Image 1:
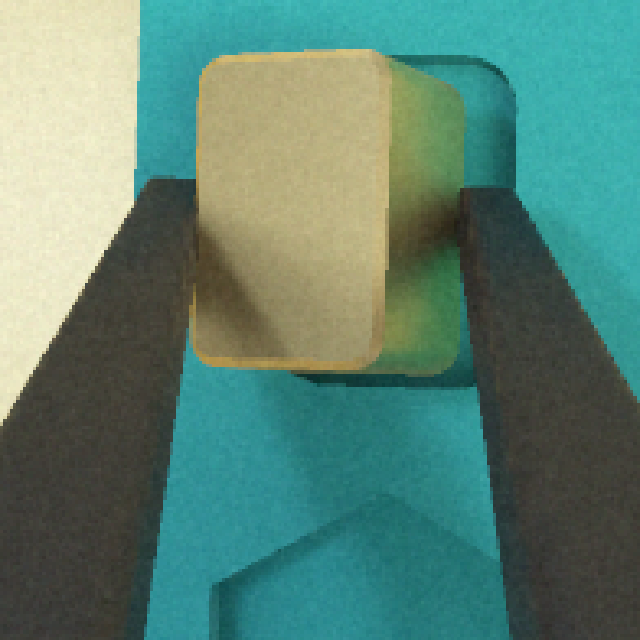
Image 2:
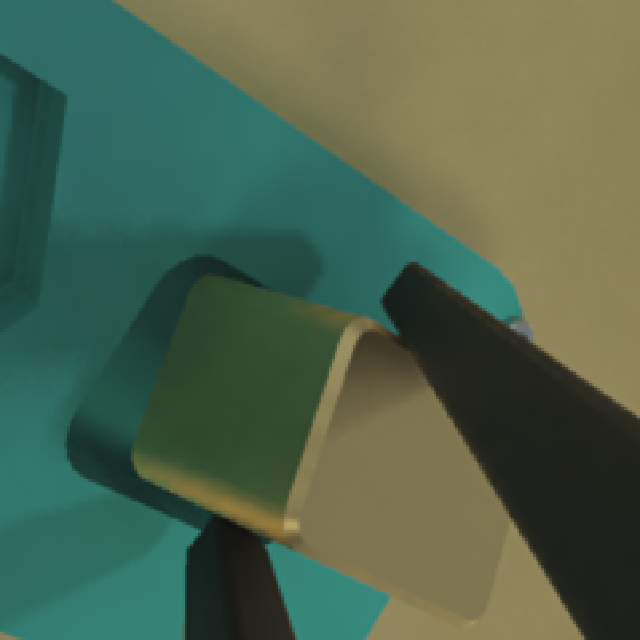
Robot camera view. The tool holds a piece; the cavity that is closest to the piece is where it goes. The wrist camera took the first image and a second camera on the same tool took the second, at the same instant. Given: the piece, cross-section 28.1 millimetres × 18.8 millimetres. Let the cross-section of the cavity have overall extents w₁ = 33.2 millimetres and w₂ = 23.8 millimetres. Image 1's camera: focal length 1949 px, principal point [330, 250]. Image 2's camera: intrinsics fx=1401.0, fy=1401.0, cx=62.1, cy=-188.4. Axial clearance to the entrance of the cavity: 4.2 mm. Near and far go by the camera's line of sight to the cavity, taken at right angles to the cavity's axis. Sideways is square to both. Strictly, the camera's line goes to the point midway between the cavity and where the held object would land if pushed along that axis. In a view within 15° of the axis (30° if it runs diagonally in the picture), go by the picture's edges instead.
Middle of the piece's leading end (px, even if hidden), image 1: [374, 228]
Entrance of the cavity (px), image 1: [393, 219]
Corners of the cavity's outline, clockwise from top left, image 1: [279, 54], [518, 55], [510, 390], [269, 383]
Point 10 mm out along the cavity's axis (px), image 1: [384, 209]
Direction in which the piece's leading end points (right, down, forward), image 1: [0.41, 0.08, 0.91]
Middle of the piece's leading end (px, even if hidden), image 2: [254, 413]
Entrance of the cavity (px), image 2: [230, 407]
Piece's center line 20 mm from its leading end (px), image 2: [422, 477]
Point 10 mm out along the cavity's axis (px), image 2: [290, 467]
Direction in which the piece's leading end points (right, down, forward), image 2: [-0.60, 0.07, 0.80]
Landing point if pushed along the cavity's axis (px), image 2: [229, 389]
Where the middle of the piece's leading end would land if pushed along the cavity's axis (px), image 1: [378, 232]
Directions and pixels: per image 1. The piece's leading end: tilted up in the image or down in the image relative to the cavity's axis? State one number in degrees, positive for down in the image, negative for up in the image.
0
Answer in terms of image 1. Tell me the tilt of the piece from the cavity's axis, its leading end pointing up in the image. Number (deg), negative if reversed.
0
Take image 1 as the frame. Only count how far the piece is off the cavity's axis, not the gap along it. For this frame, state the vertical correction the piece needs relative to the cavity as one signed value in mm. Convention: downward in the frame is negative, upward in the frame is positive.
+1 mm
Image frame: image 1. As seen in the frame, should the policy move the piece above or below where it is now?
Above
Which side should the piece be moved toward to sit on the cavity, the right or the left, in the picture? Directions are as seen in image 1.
right
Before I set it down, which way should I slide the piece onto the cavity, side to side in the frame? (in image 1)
Right
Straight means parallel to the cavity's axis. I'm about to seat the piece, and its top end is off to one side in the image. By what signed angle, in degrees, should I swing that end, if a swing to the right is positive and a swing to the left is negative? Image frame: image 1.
17°
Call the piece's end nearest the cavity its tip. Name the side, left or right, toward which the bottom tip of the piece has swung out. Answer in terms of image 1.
right
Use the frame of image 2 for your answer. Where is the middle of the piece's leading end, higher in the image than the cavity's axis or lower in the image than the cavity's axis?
Higher
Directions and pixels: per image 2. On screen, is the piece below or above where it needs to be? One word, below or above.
above
